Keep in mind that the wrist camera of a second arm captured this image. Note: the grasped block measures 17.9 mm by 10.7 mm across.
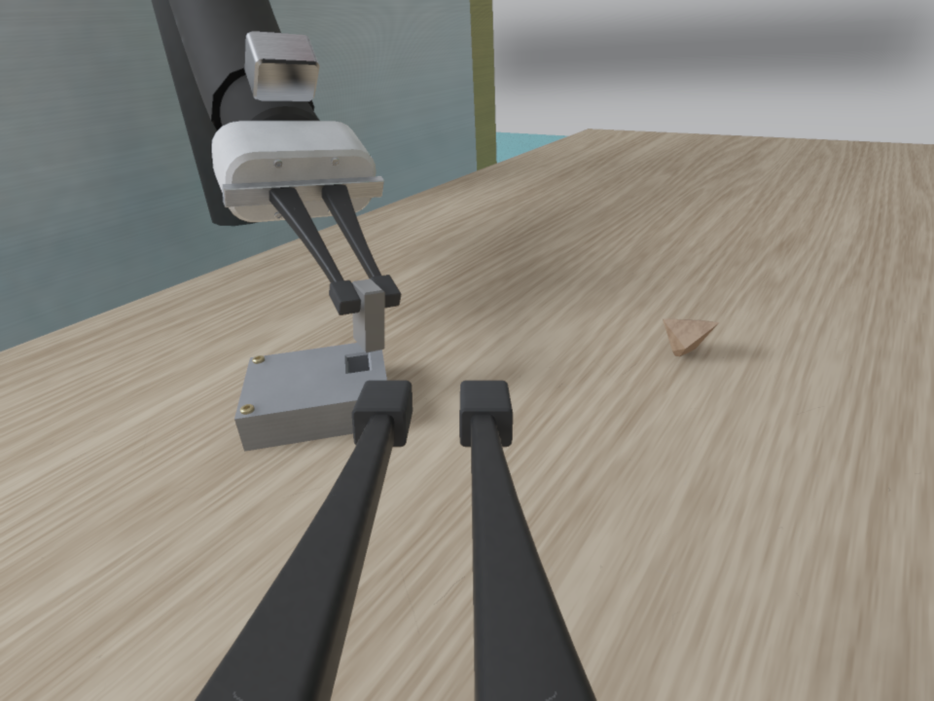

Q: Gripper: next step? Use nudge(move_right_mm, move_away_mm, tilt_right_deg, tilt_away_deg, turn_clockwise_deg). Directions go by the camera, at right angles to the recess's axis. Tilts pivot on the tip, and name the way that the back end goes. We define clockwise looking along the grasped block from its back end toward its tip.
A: nudge(-7.2, 2.4, -7, 0, 18)
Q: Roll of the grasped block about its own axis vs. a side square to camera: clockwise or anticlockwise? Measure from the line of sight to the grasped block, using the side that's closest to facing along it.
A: Anticlockwise
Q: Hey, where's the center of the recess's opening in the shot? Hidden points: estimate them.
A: [358, 362]
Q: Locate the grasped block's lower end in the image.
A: [368, 344]
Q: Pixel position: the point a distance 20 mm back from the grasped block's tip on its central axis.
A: [368, 310]
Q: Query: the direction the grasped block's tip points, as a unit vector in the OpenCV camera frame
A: [-0.06, 0.88, 0.47]
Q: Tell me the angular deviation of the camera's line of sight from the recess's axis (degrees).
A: 61
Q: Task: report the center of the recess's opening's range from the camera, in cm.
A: 31.8 cm
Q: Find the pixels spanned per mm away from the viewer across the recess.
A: 0.9
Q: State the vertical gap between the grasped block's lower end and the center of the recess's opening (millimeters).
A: 10.8
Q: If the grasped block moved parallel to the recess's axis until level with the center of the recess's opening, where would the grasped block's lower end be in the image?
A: [371, 362]
